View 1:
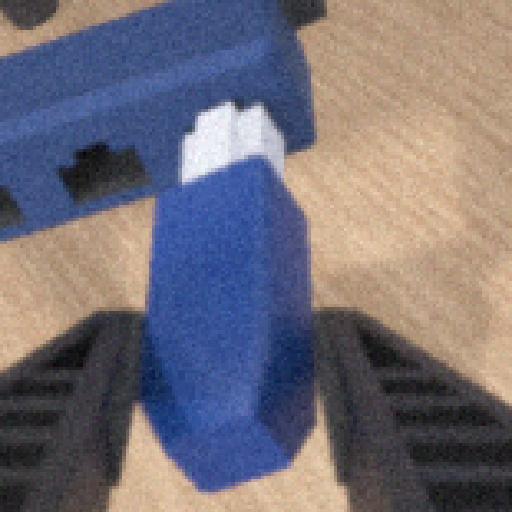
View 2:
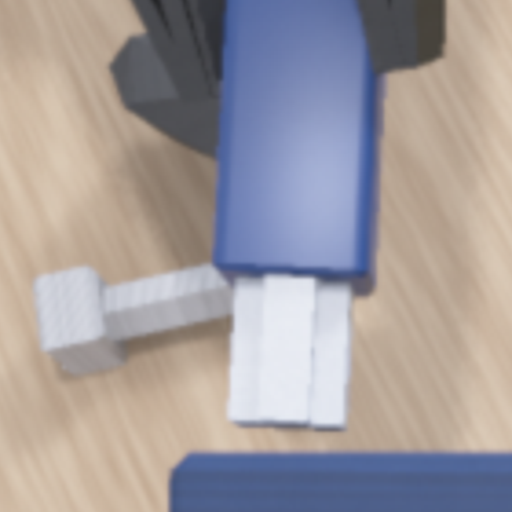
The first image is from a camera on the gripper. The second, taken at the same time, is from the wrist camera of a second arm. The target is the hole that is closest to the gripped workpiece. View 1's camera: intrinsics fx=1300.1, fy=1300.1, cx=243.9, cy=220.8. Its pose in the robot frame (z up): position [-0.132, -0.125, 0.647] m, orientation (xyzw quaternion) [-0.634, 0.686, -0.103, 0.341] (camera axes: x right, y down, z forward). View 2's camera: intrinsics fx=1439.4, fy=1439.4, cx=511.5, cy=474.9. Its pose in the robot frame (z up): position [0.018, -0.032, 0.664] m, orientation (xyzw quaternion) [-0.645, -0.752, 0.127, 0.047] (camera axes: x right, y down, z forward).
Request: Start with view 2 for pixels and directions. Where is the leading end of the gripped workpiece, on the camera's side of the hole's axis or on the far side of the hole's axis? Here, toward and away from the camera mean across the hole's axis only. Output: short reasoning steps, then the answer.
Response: View 2: leading end at (289, 427), hole at (297, 456)
View 1: leading end at (233, 137), hole at (234, 135)
Let g be the gap along the axis, d the offset away from view 2's camera, and s the offset to the right in view 2
s ≈ -0.9 mm
In view 2 it looks 3.0 mm out along the axis: 1.0 g - 0.05 d = 3.0
In view 1 it looks 0.3 mm out along the axis: 0.58 g + 0.68 d + 0.46 s = 0.3
Solving: g = 2.9 mm, d = -1.4 mm
Answer: Camera's side
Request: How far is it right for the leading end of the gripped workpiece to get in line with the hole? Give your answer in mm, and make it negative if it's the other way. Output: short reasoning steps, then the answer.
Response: Leading end at (289, 427), hole at (297, 456)
Gap along the axis ≈ 3.0 mm
Pushed straight in, it lands at (288, 455)
Its miss has a component of 9.1 px left
Scale that way ≈ 9.66 px/mm
Offset = 9.1 / 9.66 = 0.9 mm
Answer: 0.9
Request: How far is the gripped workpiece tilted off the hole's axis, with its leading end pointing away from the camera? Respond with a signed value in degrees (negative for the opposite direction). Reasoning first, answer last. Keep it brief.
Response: Leading end at (289, 427)
30 mm back along its center line: (303, 143)
If it were straight, that would be at (293, 142)
The difference has a component of 0.9 px away from the camera
At about 2.51 px/mm, that's 0.9 / 2.51 = 0.4 mm
Its rear end leans asin(0.4 / 30) = 1° that way, so its leading end points towards the camera
Answer: -1
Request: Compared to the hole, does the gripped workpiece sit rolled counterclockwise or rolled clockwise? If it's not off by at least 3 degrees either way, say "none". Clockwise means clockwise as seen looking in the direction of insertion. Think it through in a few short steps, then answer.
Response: Across its leading end, its midline runs from (233, 424) to (345, 429)
Matched to the hole, that would run from (235, 425) to (343, 429)
So it's rolled about 8° counterclockwise
Answer: Counterclockwise
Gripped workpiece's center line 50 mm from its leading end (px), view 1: (227, 421)
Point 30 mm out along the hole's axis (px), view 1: (236, 279)
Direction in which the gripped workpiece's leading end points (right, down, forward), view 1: [0.01, -0.65, 0.76]
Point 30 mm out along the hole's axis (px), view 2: (302, 174)
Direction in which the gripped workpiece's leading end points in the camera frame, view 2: [-0.04, 1.00, -0.05]
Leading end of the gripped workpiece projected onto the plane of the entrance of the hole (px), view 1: (233, 125)
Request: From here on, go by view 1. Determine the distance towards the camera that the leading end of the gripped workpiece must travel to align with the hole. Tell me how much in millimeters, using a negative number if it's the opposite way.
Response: -1.8
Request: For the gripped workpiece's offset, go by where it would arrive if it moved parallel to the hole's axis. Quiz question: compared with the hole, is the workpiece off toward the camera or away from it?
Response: Toward it
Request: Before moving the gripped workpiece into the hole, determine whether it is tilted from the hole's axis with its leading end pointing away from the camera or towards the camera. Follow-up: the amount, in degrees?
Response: Towards, 2 degrees
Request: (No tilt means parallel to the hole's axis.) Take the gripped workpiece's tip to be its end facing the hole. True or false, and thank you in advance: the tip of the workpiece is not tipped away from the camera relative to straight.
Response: True
